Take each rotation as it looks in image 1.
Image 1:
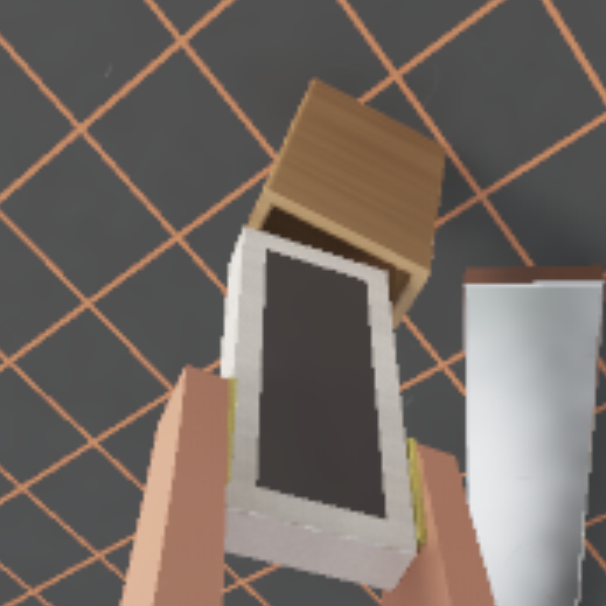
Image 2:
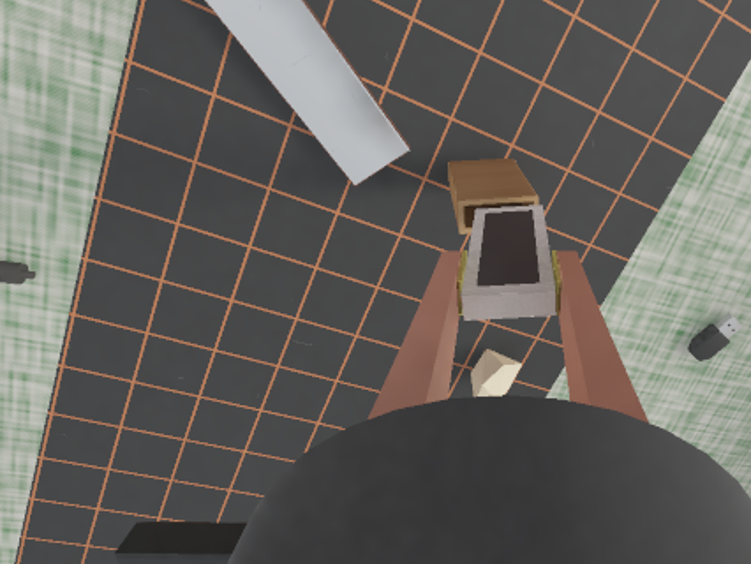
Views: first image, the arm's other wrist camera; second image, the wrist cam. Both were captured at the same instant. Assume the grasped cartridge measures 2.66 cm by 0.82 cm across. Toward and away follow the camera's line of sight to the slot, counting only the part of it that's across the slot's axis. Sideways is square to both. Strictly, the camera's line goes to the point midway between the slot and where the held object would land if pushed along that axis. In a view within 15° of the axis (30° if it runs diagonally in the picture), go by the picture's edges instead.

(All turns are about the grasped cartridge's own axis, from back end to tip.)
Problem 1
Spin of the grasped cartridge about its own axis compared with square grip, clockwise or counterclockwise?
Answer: counterclockwise
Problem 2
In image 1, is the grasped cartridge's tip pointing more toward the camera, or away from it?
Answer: away
